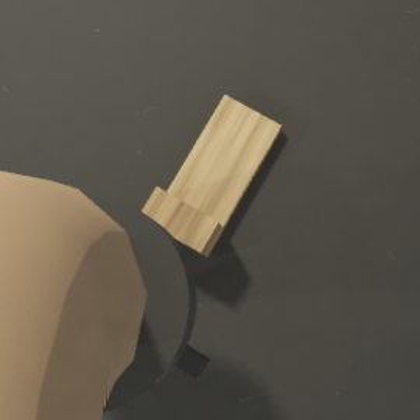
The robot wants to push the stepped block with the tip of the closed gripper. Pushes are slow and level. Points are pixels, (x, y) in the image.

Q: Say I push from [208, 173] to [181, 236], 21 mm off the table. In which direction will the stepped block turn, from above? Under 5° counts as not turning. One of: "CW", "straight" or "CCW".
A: straight
